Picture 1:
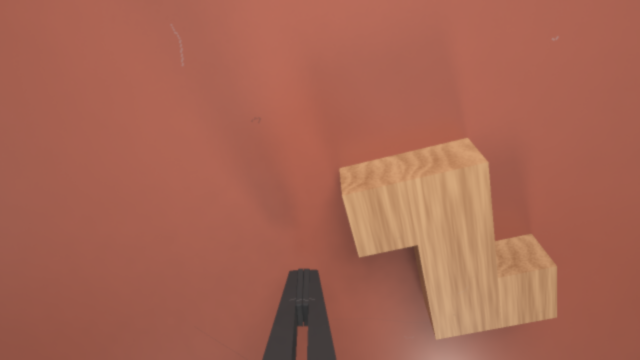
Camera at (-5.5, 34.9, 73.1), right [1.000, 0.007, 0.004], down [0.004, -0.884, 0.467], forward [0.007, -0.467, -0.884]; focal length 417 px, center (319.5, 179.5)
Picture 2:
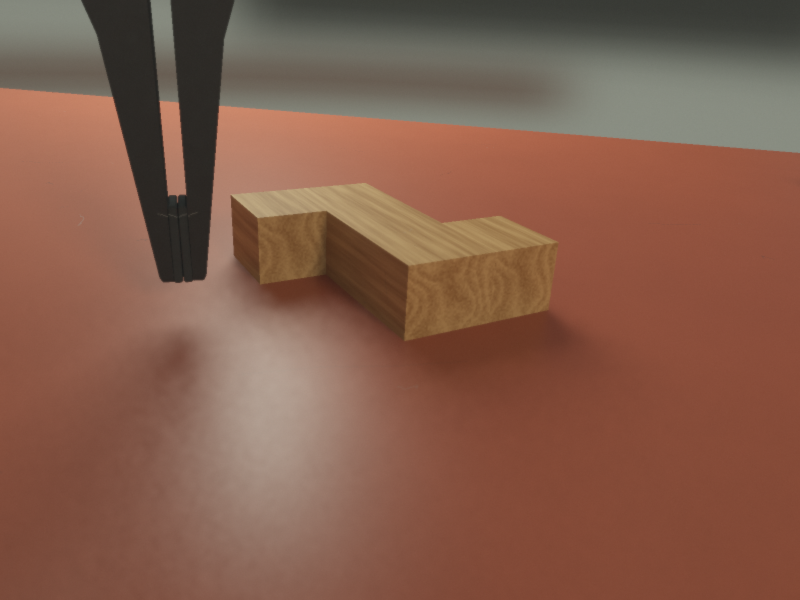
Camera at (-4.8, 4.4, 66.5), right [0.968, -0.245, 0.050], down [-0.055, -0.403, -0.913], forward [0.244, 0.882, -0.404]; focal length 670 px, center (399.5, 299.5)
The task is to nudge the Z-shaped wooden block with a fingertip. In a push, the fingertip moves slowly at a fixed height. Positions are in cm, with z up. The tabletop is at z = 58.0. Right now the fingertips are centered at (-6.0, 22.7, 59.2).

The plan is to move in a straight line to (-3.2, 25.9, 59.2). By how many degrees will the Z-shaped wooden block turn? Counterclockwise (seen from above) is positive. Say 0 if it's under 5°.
-18
